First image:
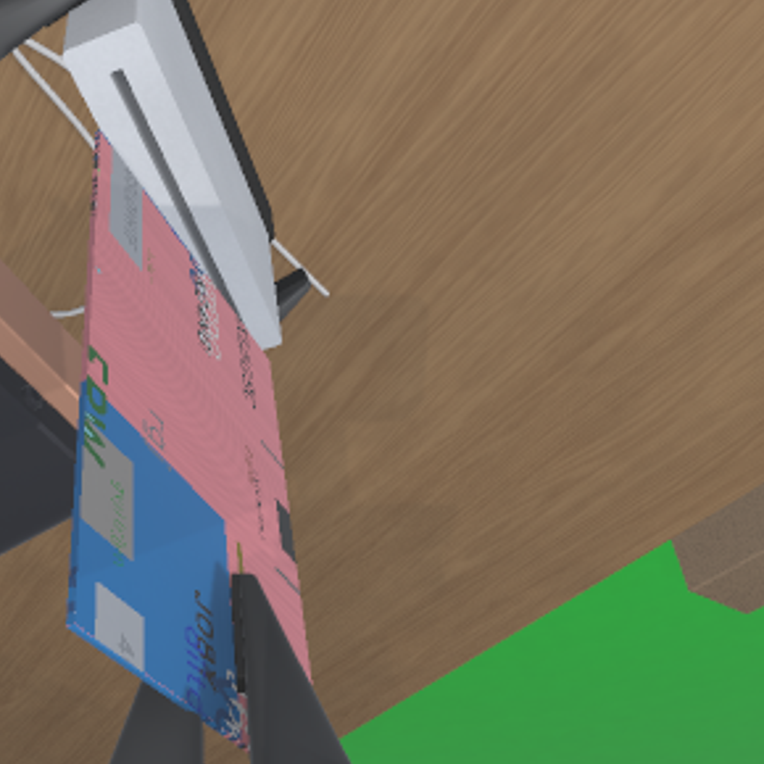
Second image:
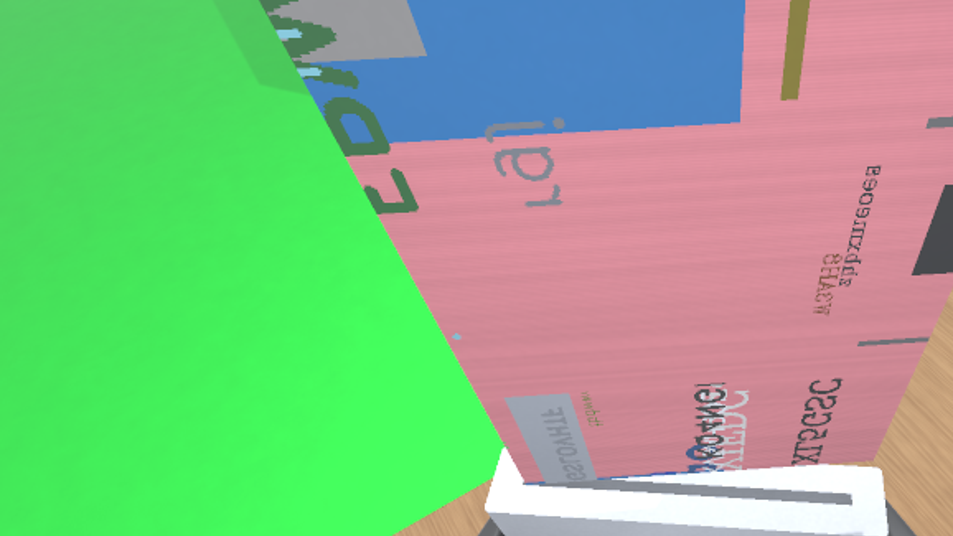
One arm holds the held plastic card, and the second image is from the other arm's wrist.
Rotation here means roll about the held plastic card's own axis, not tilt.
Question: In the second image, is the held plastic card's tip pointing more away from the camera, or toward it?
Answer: away
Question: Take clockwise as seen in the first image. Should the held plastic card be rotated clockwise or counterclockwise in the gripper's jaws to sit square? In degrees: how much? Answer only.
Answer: clockwise, 28.6 deg
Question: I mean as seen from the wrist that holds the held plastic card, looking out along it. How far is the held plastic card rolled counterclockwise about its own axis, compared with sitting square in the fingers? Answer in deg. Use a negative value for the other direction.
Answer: 28.6
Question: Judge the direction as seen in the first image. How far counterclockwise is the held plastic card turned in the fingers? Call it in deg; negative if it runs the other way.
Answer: 28.6
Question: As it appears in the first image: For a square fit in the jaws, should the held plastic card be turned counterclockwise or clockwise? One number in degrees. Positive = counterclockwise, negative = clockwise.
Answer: -28.6
